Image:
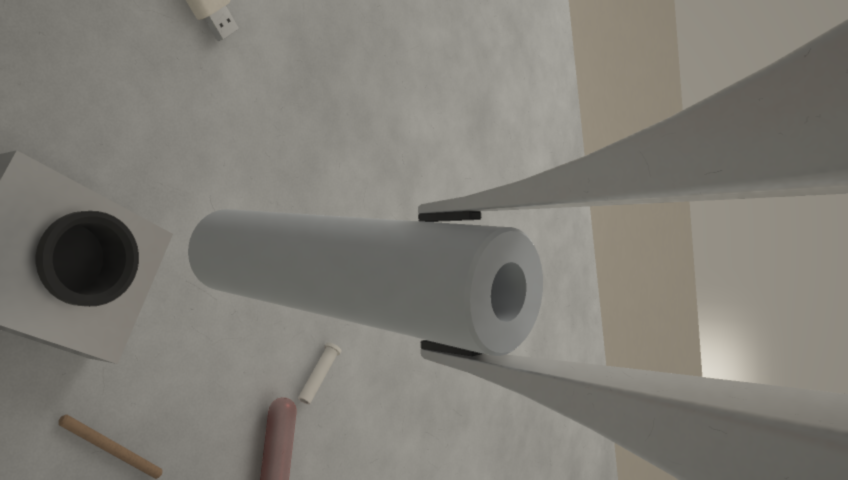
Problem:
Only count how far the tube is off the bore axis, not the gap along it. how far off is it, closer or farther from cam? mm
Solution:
farther, 11.1 mm

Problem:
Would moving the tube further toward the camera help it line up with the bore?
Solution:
Yes

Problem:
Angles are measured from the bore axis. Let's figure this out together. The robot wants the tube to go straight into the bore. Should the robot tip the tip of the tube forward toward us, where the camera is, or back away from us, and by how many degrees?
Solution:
Forward toward us, 7 degrees.

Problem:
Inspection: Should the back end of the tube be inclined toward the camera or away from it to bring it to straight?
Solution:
The back end should be inclined 7° away from the camera.

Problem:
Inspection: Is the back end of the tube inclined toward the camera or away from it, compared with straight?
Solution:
The back end is inclined 7° toward the camera.

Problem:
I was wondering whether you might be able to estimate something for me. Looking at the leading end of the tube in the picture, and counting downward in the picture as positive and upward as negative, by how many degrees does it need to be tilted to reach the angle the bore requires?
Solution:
+5°

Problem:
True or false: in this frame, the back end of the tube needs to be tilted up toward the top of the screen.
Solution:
True

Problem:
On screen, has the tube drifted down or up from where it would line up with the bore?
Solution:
Up
